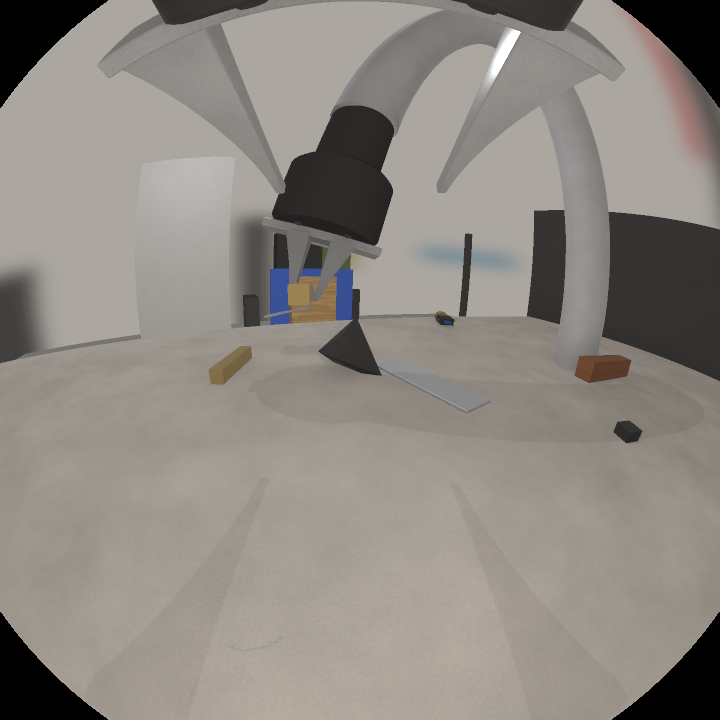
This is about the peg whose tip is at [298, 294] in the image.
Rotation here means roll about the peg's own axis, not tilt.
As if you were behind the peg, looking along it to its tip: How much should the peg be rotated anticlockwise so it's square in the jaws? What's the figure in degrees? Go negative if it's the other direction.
16.5

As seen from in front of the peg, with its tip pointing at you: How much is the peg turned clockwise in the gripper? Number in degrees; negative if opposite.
-16.5
